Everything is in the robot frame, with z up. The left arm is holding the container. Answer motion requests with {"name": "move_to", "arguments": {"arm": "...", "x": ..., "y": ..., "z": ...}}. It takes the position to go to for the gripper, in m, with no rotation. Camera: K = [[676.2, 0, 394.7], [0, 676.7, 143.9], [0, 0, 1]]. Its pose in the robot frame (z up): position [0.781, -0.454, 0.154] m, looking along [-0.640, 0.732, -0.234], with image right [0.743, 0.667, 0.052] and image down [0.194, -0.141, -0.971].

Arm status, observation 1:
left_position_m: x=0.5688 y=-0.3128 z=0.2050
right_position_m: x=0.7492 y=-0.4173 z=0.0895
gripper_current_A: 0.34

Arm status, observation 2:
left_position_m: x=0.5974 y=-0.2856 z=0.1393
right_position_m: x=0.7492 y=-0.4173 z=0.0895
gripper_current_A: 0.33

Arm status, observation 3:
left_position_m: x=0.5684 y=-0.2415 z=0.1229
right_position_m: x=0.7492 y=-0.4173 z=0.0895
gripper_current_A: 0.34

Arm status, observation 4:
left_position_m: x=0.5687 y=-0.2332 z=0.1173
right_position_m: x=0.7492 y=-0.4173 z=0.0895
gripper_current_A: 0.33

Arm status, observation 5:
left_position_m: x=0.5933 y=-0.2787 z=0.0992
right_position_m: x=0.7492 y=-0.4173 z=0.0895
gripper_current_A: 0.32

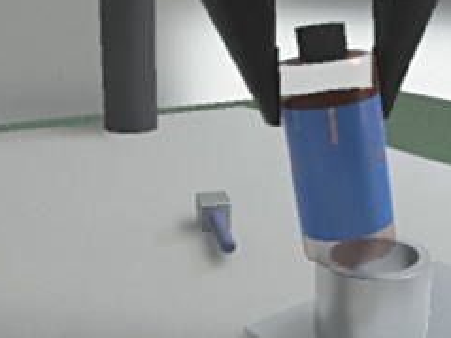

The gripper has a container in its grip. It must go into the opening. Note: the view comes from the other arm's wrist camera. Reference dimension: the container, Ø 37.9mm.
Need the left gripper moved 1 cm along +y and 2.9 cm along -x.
{"name": "move_to", "arguments": {"arm": "left", "x": 0.5643, "y": -0.2687, "z": 0.0992}}
